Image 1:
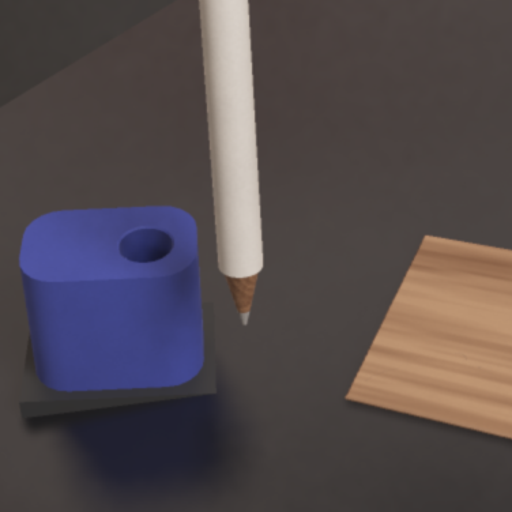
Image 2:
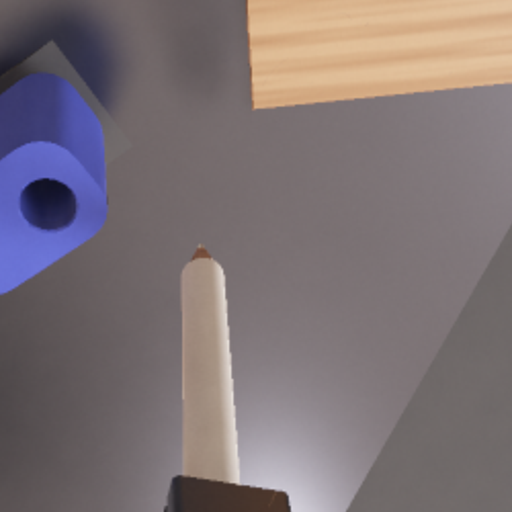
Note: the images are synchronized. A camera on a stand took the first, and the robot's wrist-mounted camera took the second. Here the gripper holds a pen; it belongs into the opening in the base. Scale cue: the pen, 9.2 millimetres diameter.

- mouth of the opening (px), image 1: (145, 243)
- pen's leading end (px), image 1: (244, 323)
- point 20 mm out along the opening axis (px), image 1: (139, 173)
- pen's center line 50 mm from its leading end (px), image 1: (230, 112)
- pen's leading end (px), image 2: (201, 245)
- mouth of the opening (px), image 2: (47, 205)
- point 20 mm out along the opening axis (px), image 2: (46, 257)
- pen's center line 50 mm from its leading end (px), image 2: (206, 370)
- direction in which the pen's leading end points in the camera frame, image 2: [-0.01, -0.67, 0.75]
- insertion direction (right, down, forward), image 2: [-0.09, -0.73, 0.68]
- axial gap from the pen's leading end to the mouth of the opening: 0 mm
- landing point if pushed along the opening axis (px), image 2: (201, 244)
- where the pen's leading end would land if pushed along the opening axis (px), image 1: (244, 324)

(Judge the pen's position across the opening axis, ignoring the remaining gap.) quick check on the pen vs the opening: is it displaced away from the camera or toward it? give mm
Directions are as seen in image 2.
away from the camera, 13 mm

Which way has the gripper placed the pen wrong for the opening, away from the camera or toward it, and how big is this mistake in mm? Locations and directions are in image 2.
Away from the camera, 13 mm.

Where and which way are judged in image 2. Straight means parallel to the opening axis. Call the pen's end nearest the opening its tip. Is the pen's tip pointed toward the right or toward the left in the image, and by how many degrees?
Toward the right, 4°

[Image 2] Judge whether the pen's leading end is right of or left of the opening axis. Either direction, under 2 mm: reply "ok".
right

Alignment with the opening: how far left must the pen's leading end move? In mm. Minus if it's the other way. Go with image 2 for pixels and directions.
33

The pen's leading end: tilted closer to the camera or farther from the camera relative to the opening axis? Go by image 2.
farther

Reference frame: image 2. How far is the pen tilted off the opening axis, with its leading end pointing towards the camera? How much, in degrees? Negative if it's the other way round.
-5

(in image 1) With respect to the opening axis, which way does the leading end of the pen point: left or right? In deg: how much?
right, 1 degree
